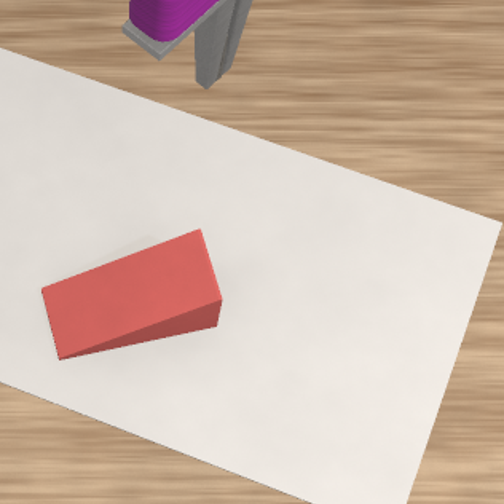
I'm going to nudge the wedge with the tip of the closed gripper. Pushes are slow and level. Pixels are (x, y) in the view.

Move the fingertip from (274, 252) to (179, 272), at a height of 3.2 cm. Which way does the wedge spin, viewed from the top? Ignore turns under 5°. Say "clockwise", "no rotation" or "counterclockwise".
no rotation

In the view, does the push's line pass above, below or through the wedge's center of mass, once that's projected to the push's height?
Through it

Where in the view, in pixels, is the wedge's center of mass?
(151, 294)
